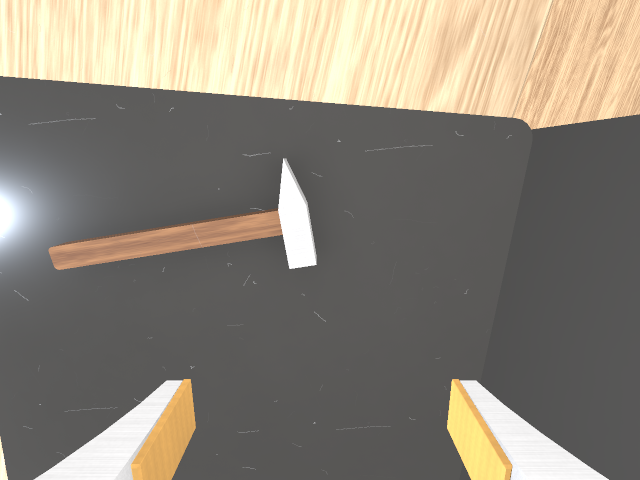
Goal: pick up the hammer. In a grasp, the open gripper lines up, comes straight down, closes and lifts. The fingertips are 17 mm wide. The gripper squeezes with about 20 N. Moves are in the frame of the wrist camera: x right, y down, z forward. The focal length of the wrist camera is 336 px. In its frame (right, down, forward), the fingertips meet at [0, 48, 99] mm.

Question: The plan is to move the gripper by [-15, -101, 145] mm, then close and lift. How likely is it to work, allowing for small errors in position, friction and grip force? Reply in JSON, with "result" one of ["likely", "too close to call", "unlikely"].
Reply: {"result": "likely"}

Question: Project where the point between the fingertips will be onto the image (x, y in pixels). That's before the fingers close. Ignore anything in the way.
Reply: [299, 167]

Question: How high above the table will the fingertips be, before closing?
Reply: 5 mm

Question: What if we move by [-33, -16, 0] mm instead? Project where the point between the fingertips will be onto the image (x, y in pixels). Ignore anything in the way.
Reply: [211, 347]

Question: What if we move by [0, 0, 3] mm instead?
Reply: [321, 398]

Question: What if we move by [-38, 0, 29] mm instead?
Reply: [219, 366]

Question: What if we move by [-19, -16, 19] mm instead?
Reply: [267, 331]

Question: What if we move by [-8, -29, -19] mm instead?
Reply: [289, 322]

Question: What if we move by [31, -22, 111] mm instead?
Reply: [369, 282]

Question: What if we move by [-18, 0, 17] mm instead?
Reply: [269, 379]
